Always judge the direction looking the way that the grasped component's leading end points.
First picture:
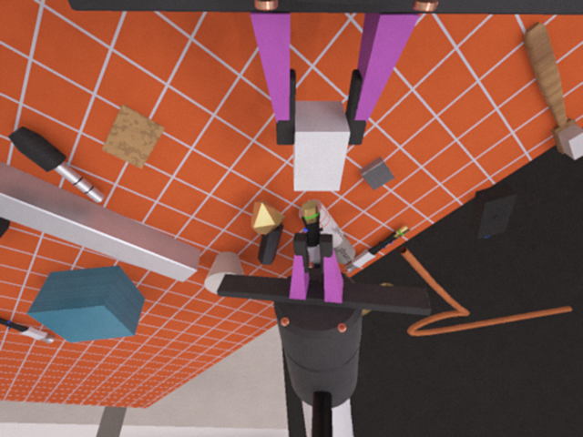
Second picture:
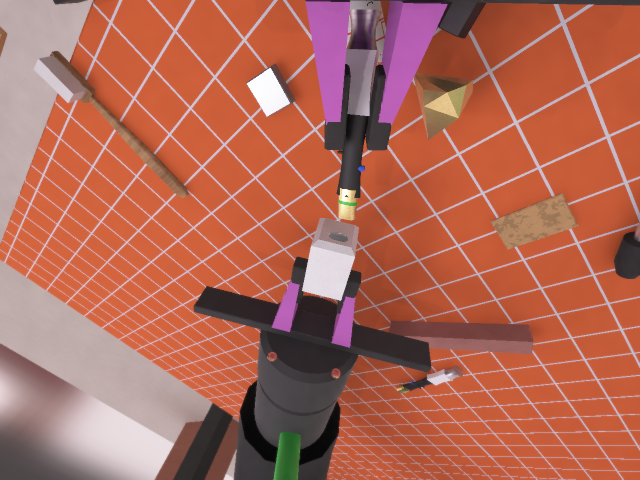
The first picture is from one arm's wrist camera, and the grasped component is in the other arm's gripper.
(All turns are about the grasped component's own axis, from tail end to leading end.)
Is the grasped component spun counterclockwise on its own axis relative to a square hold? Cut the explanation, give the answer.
No
